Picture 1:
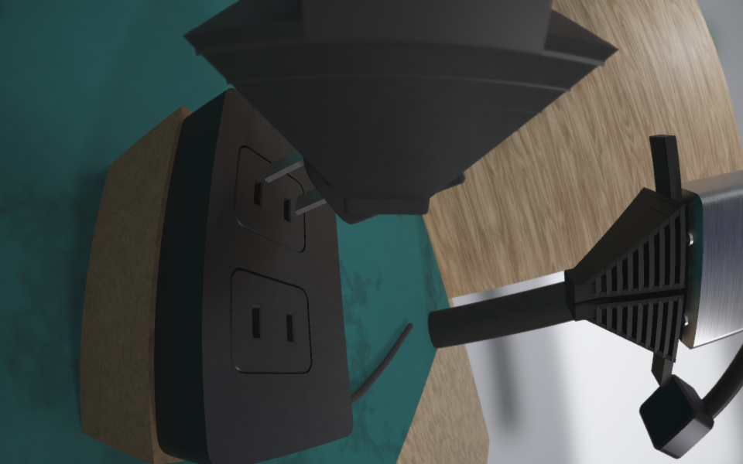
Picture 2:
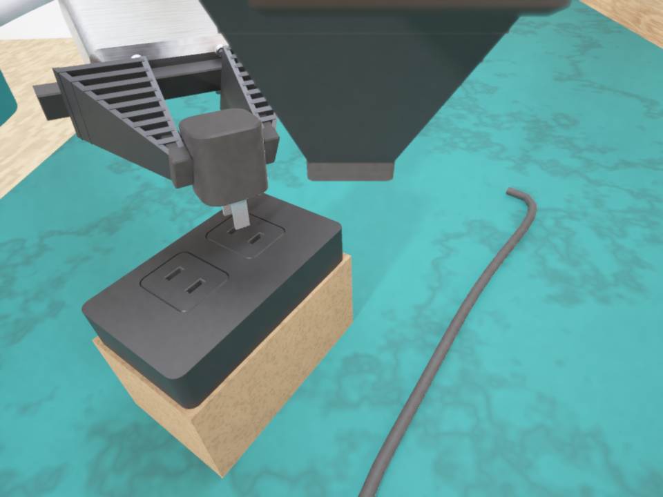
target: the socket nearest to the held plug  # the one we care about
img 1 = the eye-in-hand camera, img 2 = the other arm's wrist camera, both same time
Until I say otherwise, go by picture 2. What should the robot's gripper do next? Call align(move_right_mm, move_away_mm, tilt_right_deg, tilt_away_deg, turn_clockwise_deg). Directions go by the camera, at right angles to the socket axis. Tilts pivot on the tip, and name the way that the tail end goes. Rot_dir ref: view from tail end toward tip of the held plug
align(2.4, -2.5, -4, -3, -21)
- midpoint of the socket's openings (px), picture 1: (273, 200)
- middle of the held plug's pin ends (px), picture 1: (282, 190)
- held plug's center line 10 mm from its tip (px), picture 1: (313, 175)
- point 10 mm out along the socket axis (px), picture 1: (302, 189)
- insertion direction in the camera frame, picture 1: [-0.89, 0.25, 0.37]
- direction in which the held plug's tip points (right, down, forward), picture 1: [-0.88, 0.32, 0.34]
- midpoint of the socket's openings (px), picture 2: (245, 233)
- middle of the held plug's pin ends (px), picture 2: (236, 220)
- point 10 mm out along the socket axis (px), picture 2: (241, 215)
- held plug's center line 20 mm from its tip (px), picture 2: (229, 179)
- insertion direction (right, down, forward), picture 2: [0.04, 0.75, 0.66]
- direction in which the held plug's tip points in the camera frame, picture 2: [0.00, 0.79, 0.61]
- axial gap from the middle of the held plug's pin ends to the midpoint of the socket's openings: 6 mm
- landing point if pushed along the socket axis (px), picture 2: (239, 231)
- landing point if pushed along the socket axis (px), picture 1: (265, 197)
